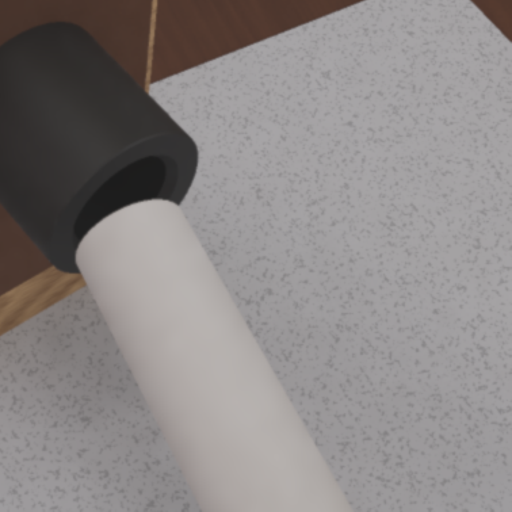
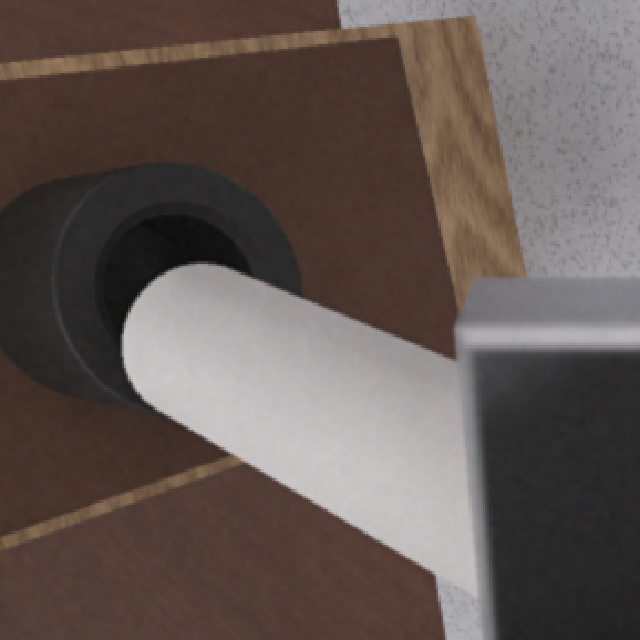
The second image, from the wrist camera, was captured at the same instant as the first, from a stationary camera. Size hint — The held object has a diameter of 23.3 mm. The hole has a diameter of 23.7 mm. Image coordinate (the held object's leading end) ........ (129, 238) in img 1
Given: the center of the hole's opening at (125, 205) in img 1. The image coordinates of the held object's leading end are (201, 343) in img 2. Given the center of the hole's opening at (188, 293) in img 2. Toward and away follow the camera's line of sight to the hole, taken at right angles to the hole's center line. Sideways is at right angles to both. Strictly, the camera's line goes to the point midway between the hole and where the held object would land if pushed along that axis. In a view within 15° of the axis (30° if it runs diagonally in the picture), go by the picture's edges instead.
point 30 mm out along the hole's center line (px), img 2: (282, 296)
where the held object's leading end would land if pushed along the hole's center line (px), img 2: (175, 340)
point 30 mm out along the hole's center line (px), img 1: (218, 307)
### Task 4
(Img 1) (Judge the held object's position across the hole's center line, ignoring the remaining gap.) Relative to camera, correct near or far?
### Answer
Far
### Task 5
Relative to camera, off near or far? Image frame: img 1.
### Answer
Near
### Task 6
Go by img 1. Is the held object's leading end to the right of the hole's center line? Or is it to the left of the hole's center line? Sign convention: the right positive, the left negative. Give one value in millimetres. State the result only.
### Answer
-3.9
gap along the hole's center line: 9.3 mm
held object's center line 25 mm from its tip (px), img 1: (184, 340)
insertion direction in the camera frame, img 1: [-0.58, -0.65, 0.48]
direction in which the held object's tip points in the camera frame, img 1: [-0.39, -0.75, 0.54]
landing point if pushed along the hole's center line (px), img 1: (101, 207)
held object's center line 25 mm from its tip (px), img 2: (295, 389)
